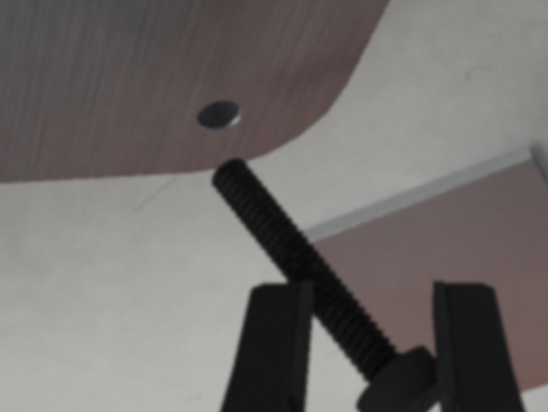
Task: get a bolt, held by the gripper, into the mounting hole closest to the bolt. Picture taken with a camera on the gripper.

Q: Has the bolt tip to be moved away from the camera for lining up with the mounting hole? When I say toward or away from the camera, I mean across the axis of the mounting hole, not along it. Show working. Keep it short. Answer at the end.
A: Leading end at (227, 171), mounting hole at (218, 116)
Gap along the axis ≈ 9.9 mm
Pushed straight in, it lands at (208, 111)
Its miss has a component of 8.1 px toward the camera
Scale that way ≈ 4.77 px/mm
Offset = 8.1 / 4.77 = 1.7 mm
=> yes

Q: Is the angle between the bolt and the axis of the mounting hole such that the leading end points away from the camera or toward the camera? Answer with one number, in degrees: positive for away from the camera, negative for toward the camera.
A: -1

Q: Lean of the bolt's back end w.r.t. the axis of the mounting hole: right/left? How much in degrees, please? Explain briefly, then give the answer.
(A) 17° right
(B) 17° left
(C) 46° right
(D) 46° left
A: Leading end at (227, 171)
30 mm back along its center line: (379, 362)
If it were straight, that would be at (301, 405)
The difference has a component of 88.6 px right
At about 9.83 px/mm, that's 88.6 / 9.83 = 9.0 mm
Its back end leans asin(9.0 / 30) = 17° that way, so its leading end points left
=> A

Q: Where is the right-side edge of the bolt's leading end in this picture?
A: (244, 161)

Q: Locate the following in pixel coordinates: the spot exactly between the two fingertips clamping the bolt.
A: (372, 294)

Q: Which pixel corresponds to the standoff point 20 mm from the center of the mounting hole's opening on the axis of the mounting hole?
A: (260, 244)

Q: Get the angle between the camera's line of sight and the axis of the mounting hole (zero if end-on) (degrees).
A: 52°

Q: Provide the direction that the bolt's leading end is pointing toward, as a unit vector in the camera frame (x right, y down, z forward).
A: [-0.61, -0.61, 0.50]

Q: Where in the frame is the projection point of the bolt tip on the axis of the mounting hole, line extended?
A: (238, 176)
